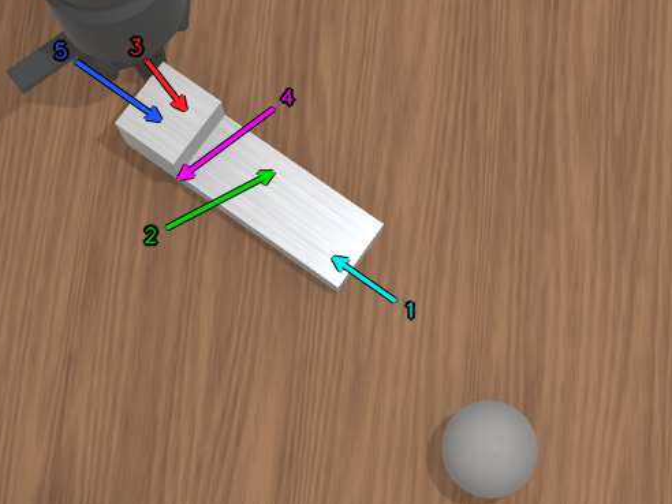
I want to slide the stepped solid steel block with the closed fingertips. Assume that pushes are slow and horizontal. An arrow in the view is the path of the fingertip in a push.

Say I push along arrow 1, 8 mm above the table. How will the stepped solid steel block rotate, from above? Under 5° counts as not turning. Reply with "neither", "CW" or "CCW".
neither
